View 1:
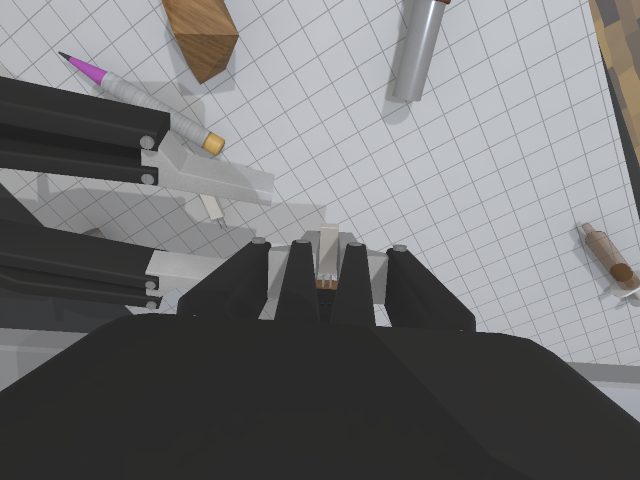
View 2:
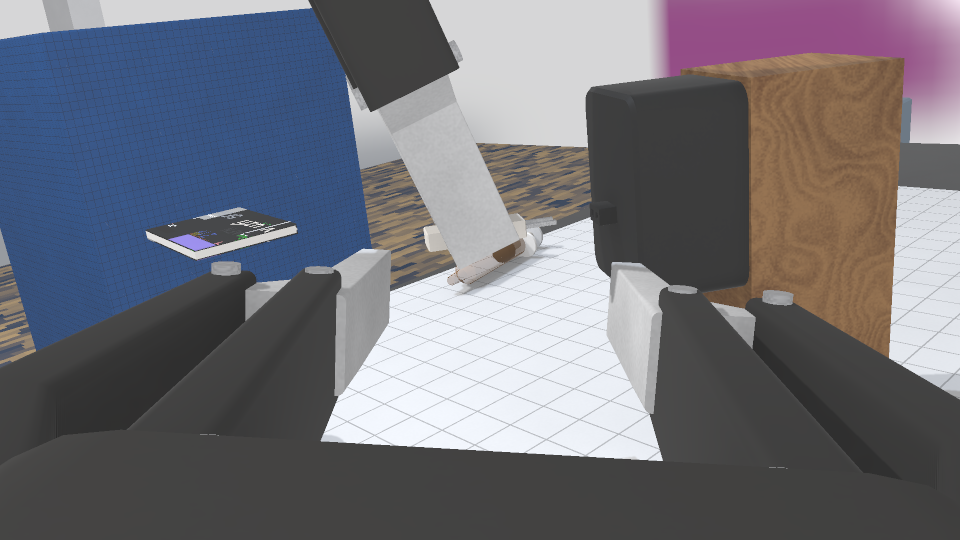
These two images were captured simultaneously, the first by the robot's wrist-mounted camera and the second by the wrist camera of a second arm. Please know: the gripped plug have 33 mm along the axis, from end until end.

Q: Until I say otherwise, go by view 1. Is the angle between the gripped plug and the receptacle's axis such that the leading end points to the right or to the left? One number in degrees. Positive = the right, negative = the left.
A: 0.0

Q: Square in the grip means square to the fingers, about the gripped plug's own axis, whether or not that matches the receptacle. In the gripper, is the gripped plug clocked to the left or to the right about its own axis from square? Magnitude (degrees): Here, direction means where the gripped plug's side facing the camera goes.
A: 0.0°

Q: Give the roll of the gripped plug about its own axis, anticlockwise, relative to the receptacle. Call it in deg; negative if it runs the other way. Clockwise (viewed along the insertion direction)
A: 0.0

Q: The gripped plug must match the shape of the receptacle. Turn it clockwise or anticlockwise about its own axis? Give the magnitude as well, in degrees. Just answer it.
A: 0.0°

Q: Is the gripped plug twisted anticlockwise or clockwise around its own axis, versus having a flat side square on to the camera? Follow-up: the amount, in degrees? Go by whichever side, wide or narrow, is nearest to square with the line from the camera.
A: Hard to tell from this view: probably between 7.0° clockwise and 33.0° anticlockwise. A closer look or another angle would help.
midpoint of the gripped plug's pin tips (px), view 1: (326, 286)
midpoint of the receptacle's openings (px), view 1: (325, 304)
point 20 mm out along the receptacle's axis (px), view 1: (327, 270)
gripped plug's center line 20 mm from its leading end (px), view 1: (328, 250)
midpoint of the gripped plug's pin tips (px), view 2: (554, 220)
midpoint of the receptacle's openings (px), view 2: (594, 214)
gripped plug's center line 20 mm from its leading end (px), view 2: (477, 231)
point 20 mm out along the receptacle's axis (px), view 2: (519, 225)
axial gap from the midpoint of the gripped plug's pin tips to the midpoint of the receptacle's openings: 11 mm
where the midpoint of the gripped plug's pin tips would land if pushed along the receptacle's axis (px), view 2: (594, 214)
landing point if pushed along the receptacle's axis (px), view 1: (325, 304)
